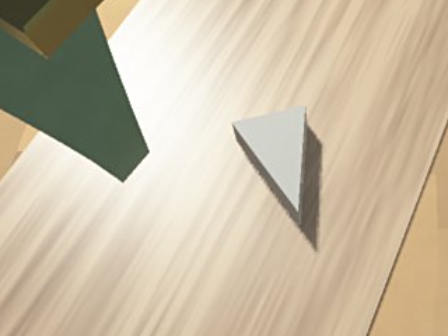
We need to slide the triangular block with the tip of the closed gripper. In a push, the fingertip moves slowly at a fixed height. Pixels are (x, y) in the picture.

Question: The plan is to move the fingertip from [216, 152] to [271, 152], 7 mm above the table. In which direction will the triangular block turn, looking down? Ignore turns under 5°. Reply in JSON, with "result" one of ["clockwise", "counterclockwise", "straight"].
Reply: {"result": "clockwise"}
